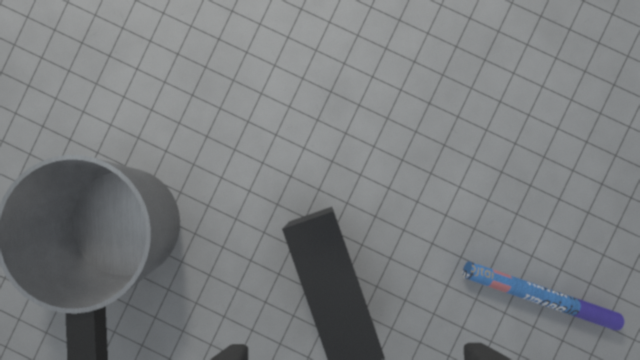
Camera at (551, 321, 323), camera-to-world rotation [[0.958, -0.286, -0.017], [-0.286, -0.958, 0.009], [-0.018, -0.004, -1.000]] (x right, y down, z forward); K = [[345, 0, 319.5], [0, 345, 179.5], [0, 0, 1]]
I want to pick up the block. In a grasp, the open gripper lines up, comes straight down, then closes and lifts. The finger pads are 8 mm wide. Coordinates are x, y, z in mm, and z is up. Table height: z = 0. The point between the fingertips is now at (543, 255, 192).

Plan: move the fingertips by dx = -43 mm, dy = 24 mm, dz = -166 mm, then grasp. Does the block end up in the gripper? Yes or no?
No

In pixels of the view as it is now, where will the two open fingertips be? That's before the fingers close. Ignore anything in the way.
(236, 244) and (330, 243)

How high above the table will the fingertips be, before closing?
25 mm

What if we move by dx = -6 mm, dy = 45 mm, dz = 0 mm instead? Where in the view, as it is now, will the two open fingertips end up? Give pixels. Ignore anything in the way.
(198, 244) and (412, 242)

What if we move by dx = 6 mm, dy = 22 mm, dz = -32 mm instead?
(263, 271) and (436, 269)

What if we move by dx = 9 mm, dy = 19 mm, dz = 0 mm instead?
(255, 299) and (470, 297)

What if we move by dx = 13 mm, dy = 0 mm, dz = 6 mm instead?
(278, 351) and (504, 350)

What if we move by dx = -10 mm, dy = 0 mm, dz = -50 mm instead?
(251, 311) and (406, 310)

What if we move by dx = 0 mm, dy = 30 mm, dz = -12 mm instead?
(234, 270) and (431, 268)
